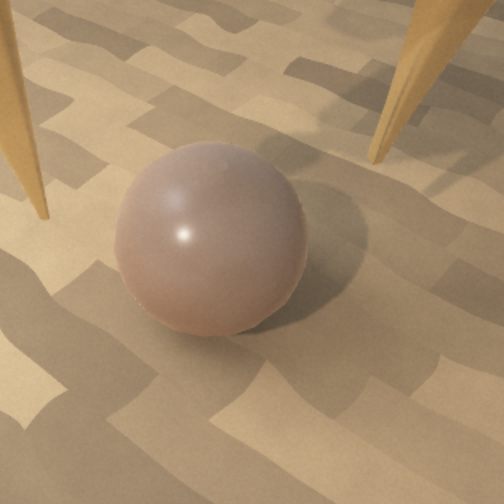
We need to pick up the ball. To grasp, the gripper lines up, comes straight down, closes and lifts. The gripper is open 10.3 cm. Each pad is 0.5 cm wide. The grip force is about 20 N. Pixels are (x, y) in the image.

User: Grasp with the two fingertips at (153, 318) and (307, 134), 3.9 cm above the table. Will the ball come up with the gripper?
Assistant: Yes
